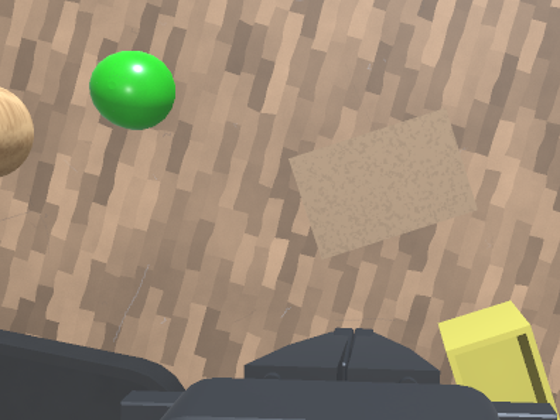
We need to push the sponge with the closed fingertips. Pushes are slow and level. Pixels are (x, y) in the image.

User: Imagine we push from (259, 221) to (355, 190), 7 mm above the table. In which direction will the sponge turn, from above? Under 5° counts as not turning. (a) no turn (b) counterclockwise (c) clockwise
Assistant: a
